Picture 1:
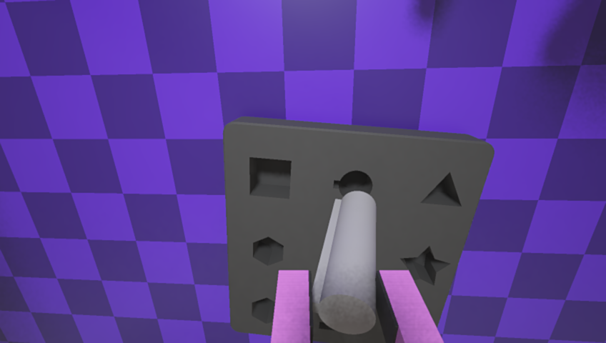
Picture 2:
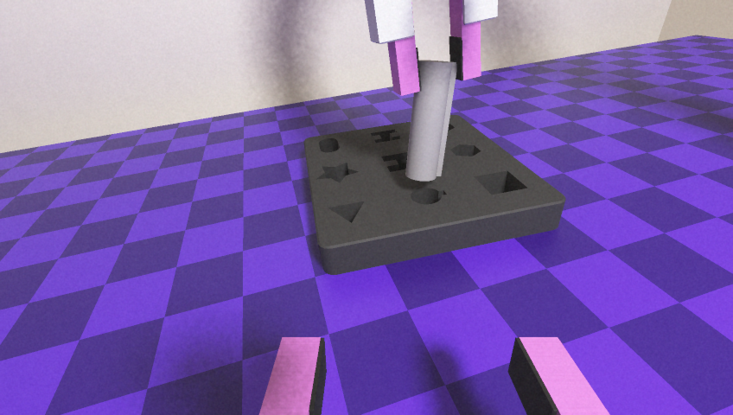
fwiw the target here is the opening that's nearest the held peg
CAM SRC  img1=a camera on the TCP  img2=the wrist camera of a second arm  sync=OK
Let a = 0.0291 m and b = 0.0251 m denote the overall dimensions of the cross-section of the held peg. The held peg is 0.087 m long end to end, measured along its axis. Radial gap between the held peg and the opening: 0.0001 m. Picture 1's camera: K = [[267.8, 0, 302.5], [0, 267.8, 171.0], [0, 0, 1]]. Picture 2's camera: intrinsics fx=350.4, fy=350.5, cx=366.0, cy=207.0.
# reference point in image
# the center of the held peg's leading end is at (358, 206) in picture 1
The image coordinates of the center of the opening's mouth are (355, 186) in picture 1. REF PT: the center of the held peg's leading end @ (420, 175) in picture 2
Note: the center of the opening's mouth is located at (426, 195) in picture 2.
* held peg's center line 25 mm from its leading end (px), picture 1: (355, 227)
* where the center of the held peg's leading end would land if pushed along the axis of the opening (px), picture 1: (355, 197)
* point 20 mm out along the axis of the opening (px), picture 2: (426, 174)
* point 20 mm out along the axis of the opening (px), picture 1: (358, 197)
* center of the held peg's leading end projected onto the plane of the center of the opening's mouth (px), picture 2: (420, 190)

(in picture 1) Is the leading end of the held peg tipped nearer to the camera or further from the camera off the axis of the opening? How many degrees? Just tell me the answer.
nearer, 3 degrees

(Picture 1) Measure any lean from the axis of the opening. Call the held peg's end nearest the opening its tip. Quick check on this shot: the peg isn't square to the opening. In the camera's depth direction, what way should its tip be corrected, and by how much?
Away from the camera, 3°

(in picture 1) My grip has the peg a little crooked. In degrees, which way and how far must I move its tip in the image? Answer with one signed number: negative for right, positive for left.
11°

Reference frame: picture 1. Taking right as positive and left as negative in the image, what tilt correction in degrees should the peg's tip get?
-11°
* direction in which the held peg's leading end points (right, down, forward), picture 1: [0.24, -0.43, 0.87]

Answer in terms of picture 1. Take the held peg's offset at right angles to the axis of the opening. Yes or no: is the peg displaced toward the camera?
No
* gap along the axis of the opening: 14.4 mm

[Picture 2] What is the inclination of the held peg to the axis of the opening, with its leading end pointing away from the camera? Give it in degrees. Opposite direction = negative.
-9

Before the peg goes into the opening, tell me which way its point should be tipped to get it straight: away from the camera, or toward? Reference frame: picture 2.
Away
